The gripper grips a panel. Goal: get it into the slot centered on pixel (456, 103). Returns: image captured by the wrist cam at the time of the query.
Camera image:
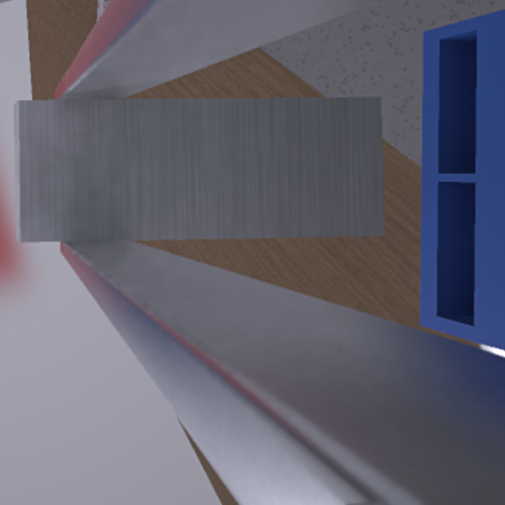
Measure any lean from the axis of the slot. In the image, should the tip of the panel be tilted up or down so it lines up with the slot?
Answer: down
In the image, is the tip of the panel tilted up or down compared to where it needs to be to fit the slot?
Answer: up
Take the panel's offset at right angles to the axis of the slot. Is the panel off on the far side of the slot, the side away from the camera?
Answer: No
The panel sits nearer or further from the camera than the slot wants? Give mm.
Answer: Nearer, 3 mm.
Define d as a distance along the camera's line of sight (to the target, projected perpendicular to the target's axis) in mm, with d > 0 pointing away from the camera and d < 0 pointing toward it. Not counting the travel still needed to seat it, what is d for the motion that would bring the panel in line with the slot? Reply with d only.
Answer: 3
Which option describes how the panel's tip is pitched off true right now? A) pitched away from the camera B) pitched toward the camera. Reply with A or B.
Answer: B
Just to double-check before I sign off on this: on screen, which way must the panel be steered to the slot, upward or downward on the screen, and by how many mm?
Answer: Upward, 18 mm
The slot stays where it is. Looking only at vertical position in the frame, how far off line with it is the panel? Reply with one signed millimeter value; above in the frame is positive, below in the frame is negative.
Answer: -18 mm
